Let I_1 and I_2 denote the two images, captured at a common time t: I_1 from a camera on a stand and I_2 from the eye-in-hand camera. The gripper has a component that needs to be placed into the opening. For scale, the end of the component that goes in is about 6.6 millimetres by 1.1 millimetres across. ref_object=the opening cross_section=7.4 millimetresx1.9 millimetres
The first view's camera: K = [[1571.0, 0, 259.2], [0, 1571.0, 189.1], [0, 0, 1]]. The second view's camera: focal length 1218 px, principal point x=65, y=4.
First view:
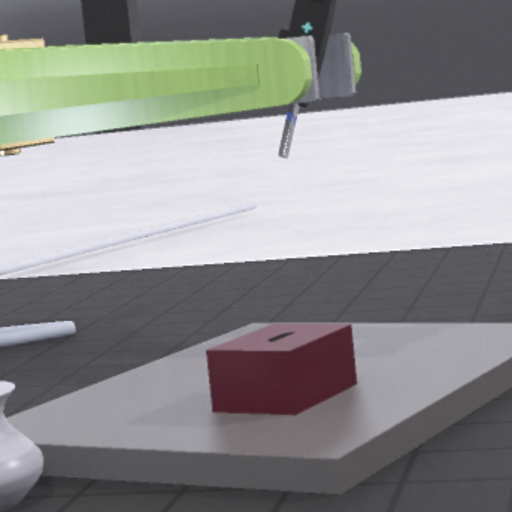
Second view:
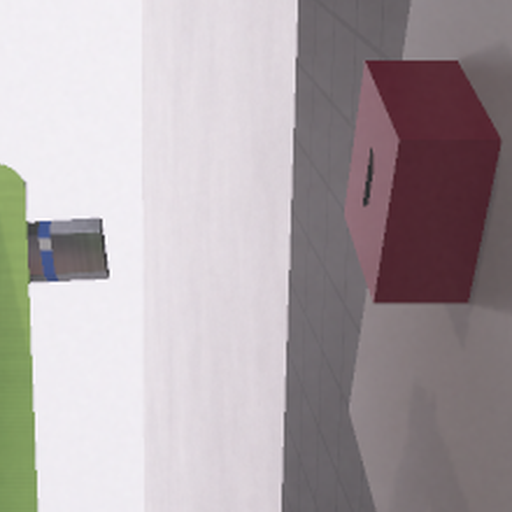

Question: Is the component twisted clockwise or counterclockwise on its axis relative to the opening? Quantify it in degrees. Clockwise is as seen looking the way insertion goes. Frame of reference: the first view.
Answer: 24 deg counterclockwise
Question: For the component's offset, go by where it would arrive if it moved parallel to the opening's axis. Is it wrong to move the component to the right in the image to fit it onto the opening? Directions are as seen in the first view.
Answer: Yes
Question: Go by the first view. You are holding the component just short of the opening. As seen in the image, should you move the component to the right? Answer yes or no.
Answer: No
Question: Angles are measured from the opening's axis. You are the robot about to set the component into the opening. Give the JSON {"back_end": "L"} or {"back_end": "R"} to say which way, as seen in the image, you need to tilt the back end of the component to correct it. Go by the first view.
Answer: {"back_end": "L"}
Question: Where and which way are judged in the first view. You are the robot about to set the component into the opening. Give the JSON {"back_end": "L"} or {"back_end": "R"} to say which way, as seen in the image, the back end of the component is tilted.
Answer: {"back_end": "R"}
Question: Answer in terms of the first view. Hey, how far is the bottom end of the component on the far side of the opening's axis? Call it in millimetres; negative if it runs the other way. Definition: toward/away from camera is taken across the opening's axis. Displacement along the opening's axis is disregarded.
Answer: 7.5
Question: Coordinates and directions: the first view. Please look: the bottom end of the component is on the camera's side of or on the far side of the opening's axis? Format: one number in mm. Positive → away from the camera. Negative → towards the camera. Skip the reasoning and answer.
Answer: 7.5
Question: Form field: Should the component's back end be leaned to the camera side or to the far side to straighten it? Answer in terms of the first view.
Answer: The back end should be leaned 6° to the camera side.
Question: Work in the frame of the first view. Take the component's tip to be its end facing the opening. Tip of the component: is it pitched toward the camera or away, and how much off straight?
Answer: Toward, 6°
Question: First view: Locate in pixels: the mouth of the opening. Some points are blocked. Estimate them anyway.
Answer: x=280, y=336
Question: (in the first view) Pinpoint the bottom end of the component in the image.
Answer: x=282, y=157
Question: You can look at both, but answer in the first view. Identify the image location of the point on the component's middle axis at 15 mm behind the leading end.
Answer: x=302, y=63
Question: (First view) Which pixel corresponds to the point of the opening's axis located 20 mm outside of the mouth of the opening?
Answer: x=267, y=207
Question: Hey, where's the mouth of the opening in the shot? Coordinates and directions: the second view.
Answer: x=369, y=180
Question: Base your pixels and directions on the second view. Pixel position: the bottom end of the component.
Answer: x=104, y=249
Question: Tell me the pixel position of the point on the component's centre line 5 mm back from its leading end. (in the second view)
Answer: x=59, y=252
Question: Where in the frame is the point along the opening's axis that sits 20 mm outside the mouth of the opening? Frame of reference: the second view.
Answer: x=173, y=180
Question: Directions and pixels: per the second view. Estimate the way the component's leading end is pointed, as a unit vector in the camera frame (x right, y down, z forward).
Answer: [0.95, -0.11, -0.30]
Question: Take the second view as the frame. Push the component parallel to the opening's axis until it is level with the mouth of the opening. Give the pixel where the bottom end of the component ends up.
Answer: x=362, y=249
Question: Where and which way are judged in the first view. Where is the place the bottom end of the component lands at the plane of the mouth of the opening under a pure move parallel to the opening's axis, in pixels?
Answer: x=299, y=326
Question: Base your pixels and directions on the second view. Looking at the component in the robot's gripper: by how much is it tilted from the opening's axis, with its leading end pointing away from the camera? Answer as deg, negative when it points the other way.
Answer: -19
